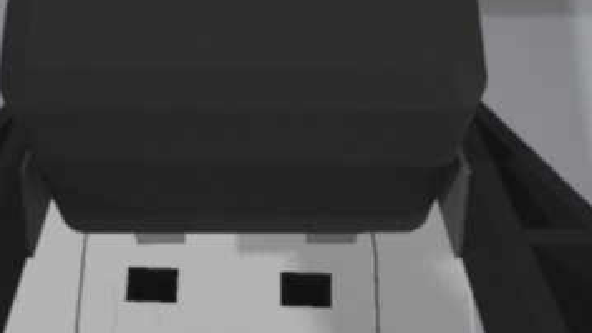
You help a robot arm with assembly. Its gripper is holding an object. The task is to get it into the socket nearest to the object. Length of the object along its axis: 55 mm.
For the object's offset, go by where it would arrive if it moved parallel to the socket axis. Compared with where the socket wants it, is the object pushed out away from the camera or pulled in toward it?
Pushed out
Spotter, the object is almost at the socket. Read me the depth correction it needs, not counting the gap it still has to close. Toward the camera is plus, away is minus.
+3.8 mm
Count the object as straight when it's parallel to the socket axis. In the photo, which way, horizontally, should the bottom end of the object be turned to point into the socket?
Left
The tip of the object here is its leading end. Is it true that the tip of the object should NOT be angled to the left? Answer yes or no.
no
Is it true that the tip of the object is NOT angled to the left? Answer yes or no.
yes
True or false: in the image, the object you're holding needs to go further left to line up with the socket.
True
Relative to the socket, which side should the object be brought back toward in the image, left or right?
Left
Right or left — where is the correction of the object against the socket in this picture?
Left
